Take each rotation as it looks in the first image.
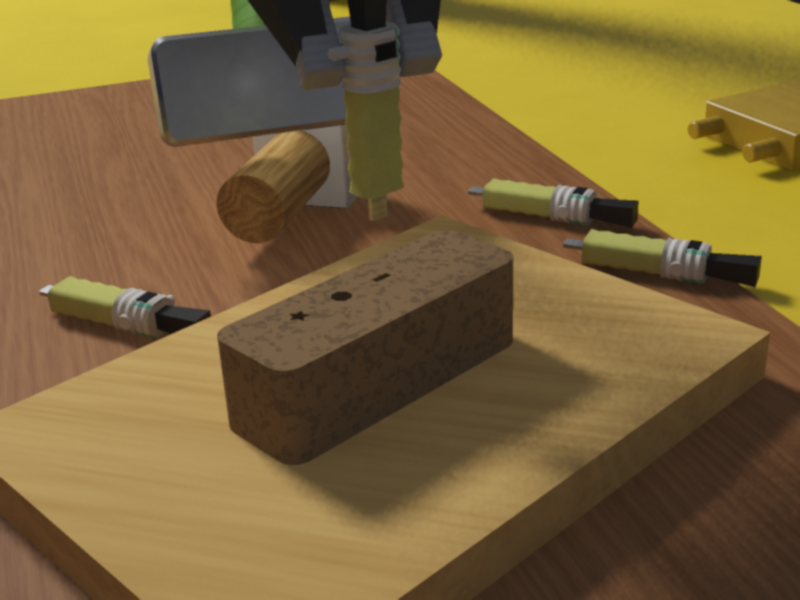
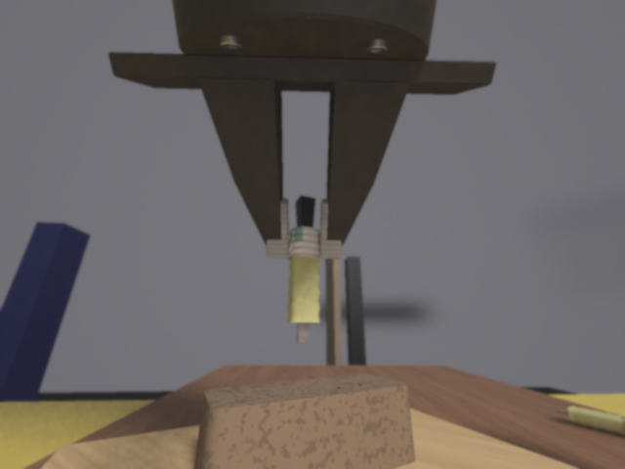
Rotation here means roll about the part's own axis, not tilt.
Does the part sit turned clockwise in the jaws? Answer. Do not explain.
no
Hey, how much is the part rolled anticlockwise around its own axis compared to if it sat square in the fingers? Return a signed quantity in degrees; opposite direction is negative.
21
